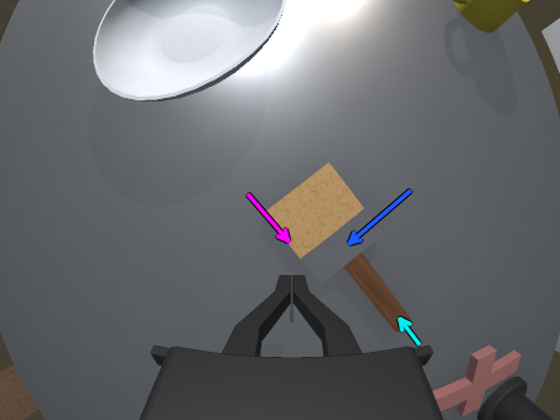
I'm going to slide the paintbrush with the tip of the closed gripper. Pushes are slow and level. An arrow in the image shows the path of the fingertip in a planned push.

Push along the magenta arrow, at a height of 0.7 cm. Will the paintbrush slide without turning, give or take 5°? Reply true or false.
false
